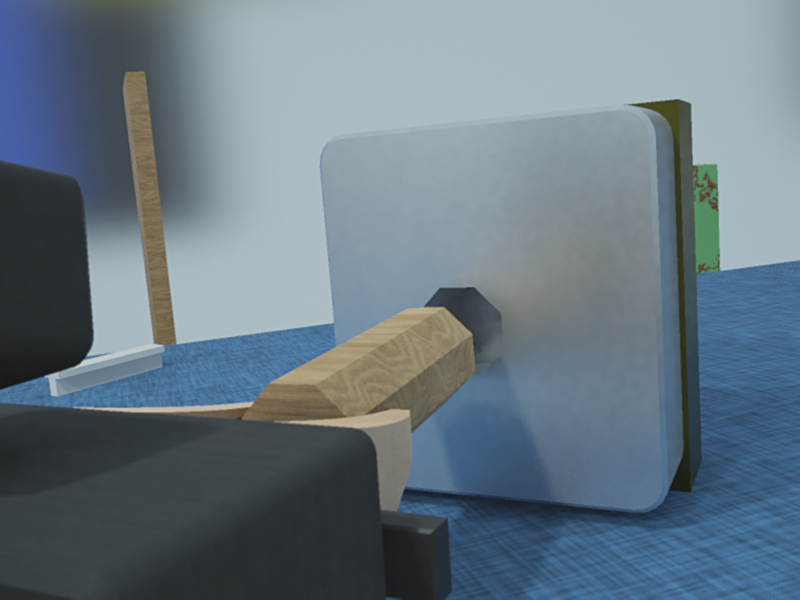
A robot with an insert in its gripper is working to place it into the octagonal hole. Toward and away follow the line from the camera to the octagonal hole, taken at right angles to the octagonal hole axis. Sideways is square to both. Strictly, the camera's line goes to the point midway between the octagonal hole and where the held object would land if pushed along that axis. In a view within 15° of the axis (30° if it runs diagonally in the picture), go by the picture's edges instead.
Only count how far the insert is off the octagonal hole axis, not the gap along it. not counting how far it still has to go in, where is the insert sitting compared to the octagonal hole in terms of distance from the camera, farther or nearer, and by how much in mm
farther, 4.1 mm
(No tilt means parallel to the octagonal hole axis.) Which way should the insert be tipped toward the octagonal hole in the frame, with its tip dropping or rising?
dropping
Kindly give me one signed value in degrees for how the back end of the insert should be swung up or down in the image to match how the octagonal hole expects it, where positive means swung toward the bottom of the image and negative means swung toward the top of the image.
-3°
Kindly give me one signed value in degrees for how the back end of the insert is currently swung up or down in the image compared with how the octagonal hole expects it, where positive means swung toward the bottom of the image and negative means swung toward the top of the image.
+3°
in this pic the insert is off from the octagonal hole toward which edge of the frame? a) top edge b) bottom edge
b
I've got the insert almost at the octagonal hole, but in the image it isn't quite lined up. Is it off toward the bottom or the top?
bottom
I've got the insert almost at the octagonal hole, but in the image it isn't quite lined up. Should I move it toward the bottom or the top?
top
